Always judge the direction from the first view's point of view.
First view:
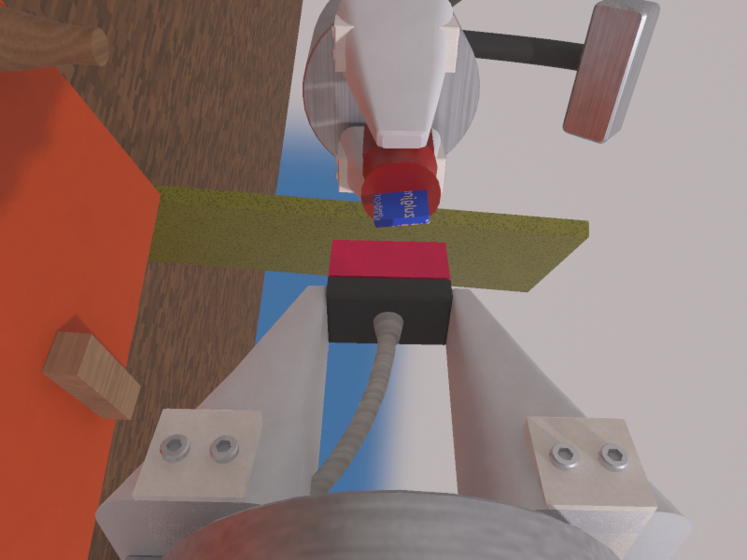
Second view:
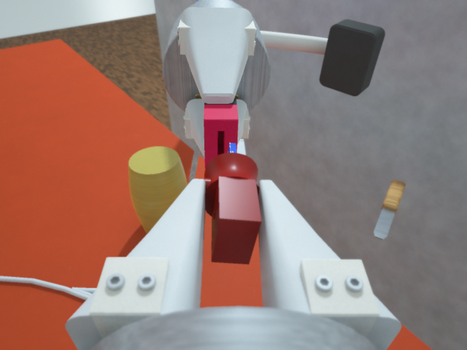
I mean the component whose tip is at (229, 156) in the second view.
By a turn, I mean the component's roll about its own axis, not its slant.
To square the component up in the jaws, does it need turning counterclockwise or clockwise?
Clockwise
